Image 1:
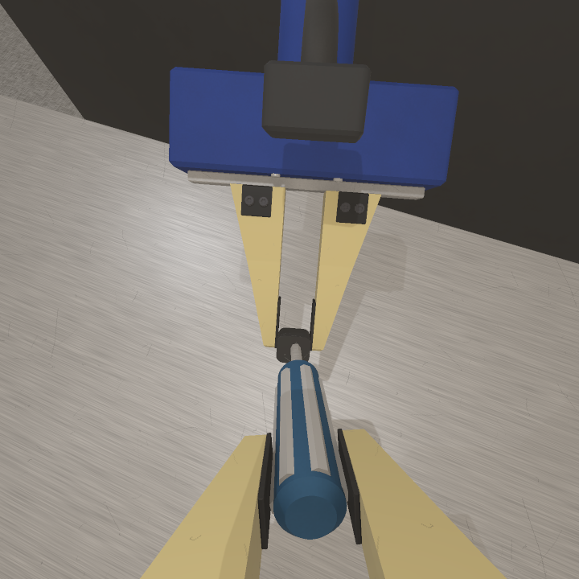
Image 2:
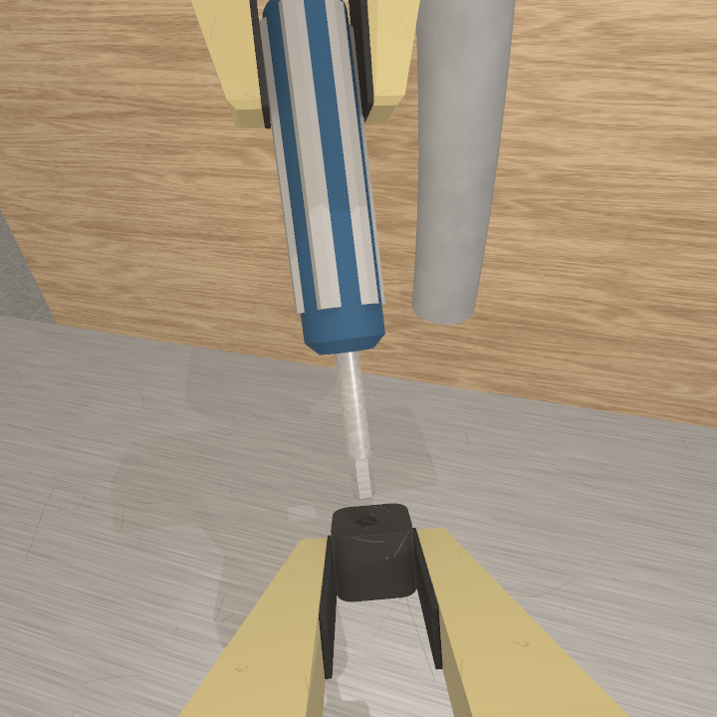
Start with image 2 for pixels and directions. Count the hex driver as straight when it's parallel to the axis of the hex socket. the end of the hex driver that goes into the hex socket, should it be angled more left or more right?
left

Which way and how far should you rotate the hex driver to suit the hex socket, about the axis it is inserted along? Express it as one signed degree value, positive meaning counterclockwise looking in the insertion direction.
-8°

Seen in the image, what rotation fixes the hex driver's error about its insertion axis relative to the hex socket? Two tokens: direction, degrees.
clockwise 8

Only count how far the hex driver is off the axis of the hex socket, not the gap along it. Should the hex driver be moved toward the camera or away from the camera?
away from the camera
